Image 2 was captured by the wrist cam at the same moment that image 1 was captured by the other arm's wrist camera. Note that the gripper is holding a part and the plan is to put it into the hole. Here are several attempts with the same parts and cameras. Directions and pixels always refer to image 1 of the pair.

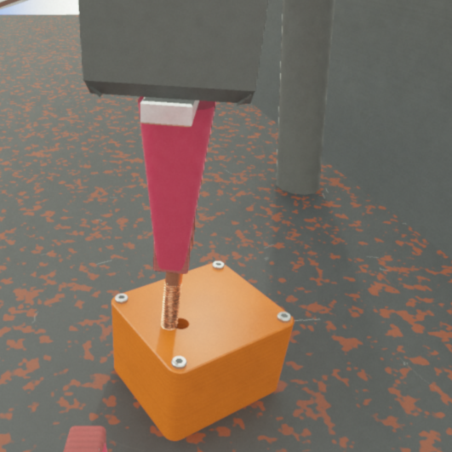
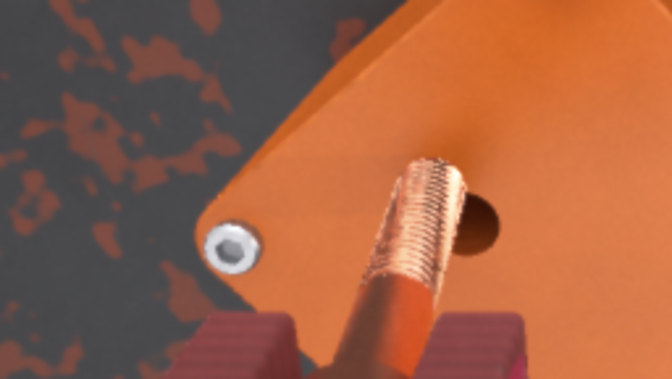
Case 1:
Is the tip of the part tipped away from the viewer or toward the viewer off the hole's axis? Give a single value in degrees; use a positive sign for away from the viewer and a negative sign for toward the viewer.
-5

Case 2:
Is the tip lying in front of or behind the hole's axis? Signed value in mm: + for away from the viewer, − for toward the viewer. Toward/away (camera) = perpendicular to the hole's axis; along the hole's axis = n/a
-2.9
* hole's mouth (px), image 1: [180, 323]
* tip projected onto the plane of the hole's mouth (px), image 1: [168, 326]
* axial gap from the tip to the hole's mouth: 0.5 mm

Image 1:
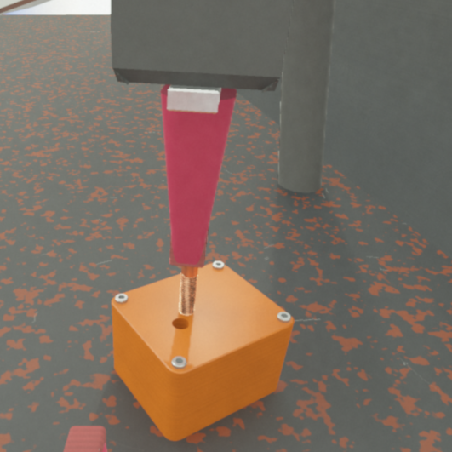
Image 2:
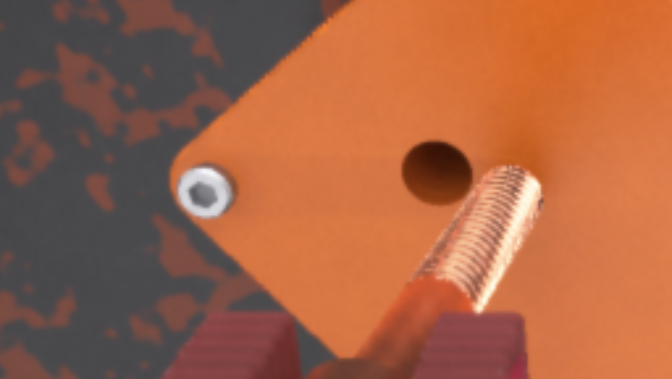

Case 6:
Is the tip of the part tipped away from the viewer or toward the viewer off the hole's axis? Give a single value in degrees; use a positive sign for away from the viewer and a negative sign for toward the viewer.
5

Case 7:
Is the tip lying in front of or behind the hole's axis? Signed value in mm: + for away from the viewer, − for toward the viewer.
9.1
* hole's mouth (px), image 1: [180, 323]
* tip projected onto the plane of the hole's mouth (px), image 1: [186, 312]
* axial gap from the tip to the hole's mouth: 1.2 mm

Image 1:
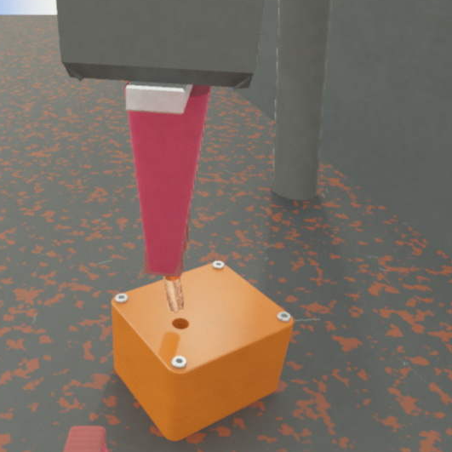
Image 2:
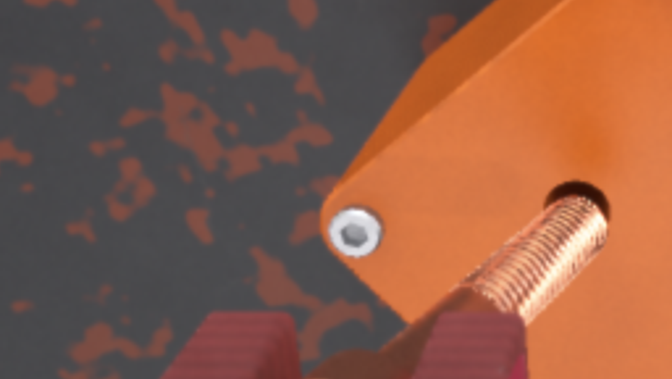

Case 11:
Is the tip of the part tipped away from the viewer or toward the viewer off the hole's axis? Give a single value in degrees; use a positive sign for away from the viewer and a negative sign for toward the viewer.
17

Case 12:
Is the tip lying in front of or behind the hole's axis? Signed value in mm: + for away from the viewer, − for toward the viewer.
1.6
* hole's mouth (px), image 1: [180, 323]
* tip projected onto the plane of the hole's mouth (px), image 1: [175, 321]
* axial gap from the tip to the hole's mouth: 9.2 mm

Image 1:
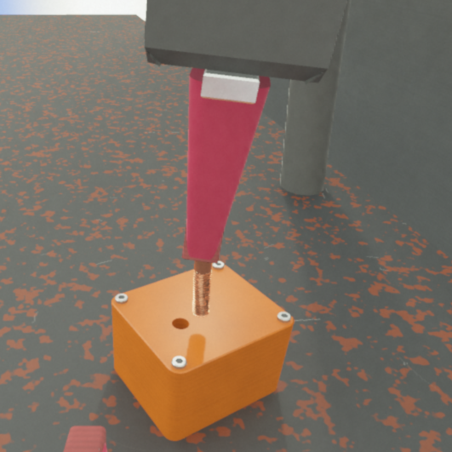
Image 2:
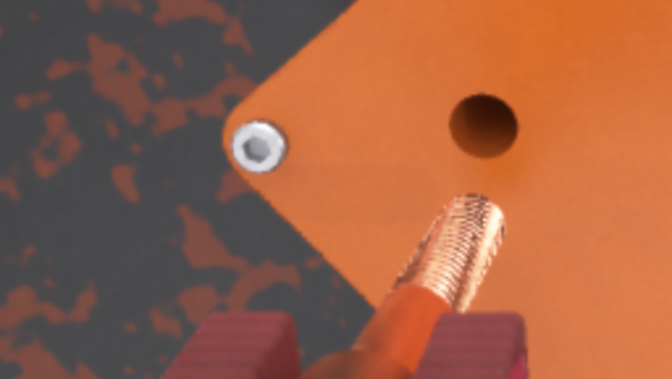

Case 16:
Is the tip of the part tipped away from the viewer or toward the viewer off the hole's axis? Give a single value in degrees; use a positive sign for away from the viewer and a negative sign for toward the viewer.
1

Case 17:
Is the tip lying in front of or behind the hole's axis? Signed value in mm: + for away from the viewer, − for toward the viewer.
-0.3
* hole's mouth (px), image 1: [180, 323]
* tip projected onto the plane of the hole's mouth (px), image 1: [199, 325]
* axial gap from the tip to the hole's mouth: 8.4 mm

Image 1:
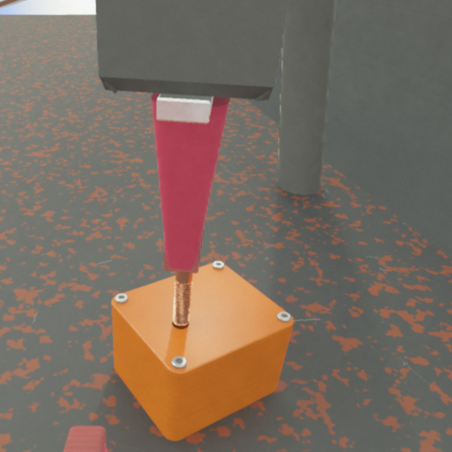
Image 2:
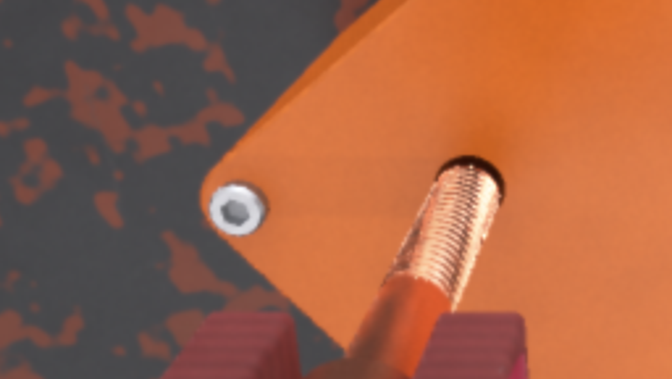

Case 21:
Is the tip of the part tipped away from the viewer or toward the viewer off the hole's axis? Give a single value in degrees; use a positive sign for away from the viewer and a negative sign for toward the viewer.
0

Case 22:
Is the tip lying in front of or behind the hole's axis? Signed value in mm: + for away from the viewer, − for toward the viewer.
0.0
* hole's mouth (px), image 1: [180, 323]
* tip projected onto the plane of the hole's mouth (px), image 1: [180, 323]
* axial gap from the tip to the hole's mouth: 1.7 mm

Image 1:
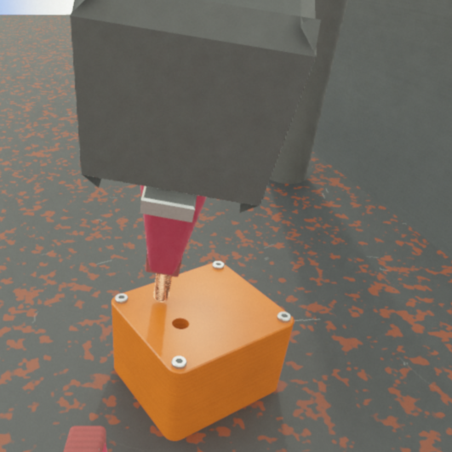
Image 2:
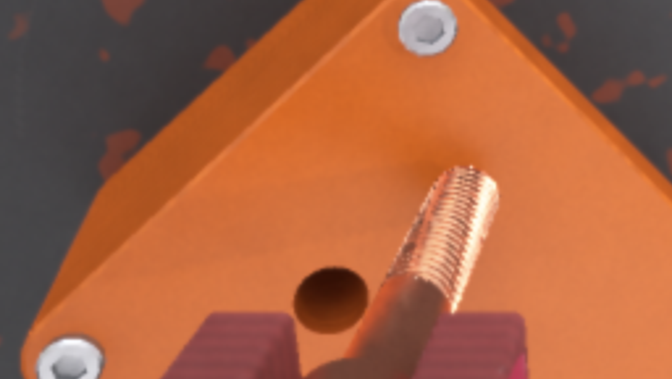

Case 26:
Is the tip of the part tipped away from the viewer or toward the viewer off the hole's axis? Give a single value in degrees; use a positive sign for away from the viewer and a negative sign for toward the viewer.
20

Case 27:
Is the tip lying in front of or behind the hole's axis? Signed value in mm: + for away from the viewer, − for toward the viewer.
17.2
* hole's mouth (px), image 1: [180, 323]
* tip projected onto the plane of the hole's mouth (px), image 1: [160, 301]
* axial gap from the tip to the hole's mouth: 3.1 mm
